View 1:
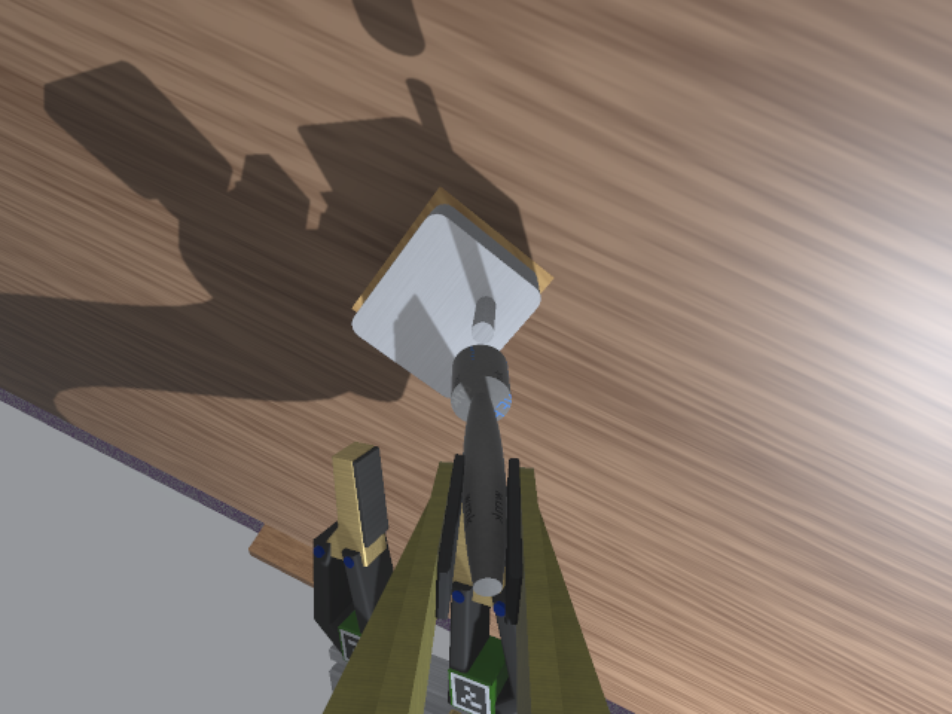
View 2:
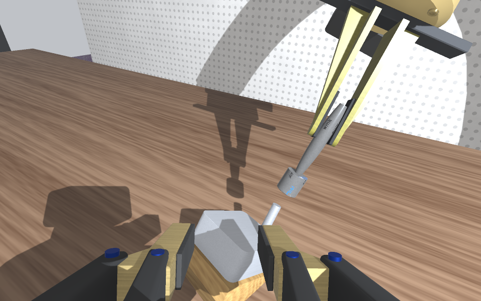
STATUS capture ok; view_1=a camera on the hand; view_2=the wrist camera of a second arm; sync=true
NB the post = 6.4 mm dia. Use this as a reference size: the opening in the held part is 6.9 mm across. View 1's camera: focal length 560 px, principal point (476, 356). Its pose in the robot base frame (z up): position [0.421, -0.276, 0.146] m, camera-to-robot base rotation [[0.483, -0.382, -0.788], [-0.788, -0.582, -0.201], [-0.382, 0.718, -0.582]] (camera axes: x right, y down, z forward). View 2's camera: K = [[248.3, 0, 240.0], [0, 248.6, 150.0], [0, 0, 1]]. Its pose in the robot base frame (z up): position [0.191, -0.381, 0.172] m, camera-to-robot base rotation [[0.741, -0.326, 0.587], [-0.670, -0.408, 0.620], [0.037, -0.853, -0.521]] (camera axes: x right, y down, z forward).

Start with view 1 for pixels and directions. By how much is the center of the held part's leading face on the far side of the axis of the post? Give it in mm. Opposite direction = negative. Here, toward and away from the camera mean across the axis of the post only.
+5.0
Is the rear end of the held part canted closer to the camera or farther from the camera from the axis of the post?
Farther
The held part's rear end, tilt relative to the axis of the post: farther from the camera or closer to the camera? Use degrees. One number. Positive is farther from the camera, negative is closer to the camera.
+8
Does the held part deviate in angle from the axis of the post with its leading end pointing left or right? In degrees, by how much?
Left, 5°
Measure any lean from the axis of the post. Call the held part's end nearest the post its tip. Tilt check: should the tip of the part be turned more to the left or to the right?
right
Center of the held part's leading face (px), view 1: (480, 367)
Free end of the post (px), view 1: (482, 332)
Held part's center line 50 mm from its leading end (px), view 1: (485, 512)
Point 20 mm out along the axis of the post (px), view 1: (479, 361)
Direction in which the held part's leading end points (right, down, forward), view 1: [-0.01, -0.53, 0.85]
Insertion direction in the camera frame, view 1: [0.05, -0.39, 0.92]
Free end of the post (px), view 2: (277, 205)
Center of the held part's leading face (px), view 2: (286, 190)
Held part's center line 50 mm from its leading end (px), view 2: (328, 127)
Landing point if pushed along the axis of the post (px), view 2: (277, 207)
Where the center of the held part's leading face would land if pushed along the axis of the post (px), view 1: (482, 349)
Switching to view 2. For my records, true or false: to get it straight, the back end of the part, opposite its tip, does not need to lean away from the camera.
False
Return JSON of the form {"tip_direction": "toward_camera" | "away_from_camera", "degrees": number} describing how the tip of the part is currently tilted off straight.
{"tip_direction": "away_from_camera", "degrees": 8}
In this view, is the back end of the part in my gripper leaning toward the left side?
No
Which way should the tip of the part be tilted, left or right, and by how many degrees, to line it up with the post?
Right, 6 degrees
